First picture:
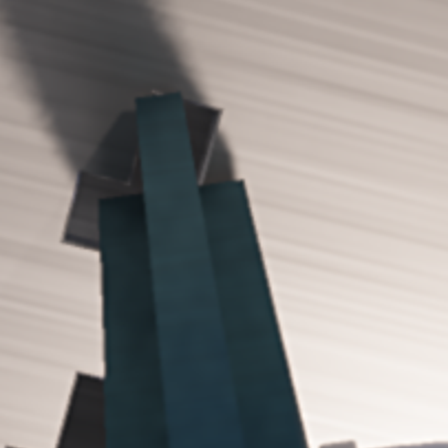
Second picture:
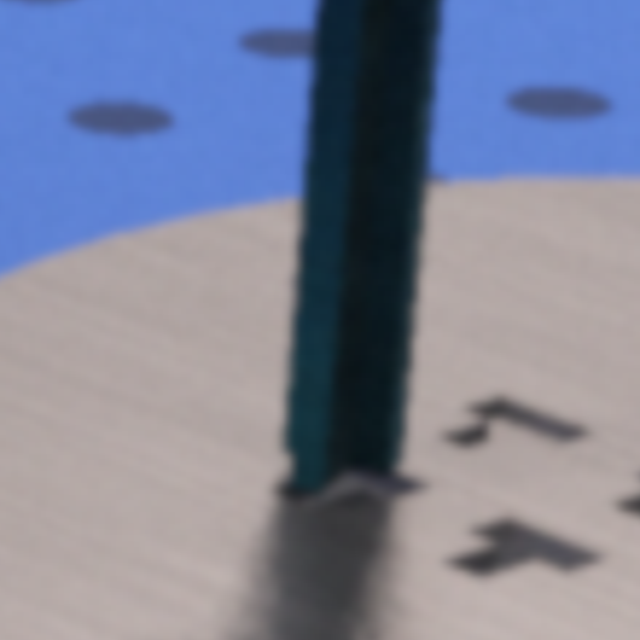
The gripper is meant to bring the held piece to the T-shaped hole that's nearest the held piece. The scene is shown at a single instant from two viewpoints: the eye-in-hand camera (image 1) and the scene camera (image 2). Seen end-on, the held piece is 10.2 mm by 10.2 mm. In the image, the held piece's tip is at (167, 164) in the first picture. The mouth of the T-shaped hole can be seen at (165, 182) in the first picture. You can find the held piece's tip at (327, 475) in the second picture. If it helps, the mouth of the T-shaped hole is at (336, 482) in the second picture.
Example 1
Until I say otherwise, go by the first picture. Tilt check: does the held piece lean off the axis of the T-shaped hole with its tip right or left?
Right
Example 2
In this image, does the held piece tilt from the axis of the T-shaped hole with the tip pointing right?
Yes
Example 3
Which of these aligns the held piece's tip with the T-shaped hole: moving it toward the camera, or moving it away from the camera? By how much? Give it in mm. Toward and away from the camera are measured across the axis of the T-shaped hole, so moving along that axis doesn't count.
1 mm away
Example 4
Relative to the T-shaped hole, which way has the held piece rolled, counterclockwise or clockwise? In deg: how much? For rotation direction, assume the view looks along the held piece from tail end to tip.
23° counterclockwise
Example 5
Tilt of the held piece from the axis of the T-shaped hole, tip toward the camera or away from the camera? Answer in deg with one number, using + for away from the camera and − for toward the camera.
1
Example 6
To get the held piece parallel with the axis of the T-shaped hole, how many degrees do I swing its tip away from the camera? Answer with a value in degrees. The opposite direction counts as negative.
-1
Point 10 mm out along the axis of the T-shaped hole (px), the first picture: (176, 222)
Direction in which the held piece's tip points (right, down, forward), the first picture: [-0.04, -0.33, 0.94]
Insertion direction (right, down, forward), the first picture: [-0.08, -0.34, 0.94]
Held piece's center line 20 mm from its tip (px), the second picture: (344, 262)
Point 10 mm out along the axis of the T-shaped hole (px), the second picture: (341, 375)
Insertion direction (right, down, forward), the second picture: [-0.01, 0.93, 0.38]
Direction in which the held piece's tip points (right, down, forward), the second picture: [-0.04, 0.91, 0.41]
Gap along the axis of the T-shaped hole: 1 mm
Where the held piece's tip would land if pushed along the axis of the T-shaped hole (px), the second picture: (327, 487)
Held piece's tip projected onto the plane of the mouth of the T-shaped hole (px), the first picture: (166, 160)
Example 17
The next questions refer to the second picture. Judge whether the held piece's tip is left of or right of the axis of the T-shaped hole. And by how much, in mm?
1 mm left
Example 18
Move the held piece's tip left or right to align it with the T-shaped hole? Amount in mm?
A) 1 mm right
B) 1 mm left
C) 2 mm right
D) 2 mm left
A
